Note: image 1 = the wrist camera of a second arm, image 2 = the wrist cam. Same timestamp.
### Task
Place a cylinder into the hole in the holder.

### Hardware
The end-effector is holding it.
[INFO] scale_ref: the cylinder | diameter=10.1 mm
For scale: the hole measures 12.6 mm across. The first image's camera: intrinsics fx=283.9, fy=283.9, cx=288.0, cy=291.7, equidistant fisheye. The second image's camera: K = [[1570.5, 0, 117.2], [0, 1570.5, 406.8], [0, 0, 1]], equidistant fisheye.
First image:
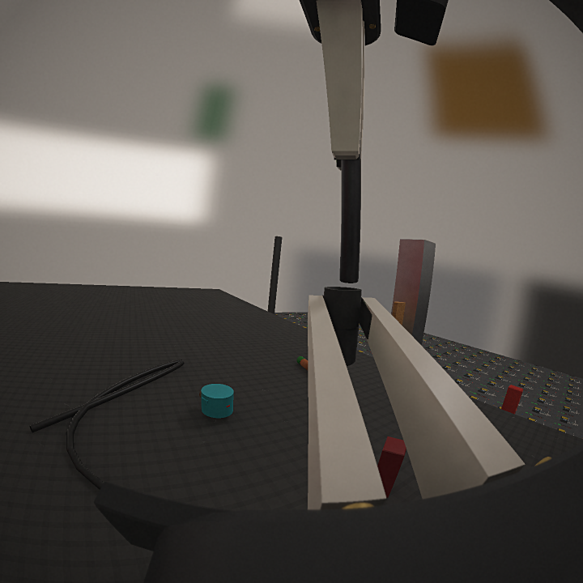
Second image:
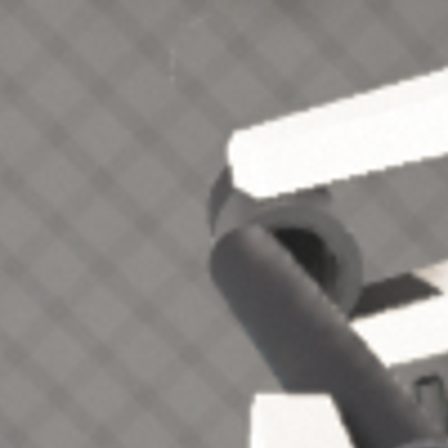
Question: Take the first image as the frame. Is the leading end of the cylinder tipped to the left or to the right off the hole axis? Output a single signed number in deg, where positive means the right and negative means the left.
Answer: 1

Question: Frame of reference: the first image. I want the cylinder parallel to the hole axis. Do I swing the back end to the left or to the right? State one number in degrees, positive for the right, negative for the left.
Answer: 1

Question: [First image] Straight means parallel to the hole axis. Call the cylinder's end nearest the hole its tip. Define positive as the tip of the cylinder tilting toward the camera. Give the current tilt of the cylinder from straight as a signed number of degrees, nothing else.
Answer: -8

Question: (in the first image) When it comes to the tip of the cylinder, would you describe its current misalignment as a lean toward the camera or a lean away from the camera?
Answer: Away

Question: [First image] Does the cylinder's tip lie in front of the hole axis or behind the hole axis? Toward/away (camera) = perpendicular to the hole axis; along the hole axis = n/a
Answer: Behind

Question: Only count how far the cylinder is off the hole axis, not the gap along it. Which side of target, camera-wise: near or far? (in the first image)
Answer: Far.
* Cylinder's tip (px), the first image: (348, 281)
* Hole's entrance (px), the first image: (343, 288)
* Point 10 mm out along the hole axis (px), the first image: (344, 268)
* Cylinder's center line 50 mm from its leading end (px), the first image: (351, 186)
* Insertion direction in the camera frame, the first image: [-0.04, 0.99, 0.12]
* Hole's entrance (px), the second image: (292, 274)
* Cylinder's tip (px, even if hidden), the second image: (245, 262)
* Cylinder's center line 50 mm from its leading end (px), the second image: (346, 394)
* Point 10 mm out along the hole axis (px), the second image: (300, 296)
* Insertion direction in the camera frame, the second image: [0.01, -0.35, 0.94]
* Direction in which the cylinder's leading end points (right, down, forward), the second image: [-0.13, -0.35, 0.93]
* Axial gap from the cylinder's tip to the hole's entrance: 3.4 mm
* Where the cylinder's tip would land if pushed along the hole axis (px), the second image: (243, 255)
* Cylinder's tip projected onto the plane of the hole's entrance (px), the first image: (348, 287)

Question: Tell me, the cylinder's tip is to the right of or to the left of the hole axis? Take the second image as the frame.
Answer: Left

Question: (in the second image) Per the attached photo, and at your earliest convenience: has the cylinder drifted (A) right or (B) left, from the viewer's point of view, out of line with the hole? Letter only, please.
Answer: B
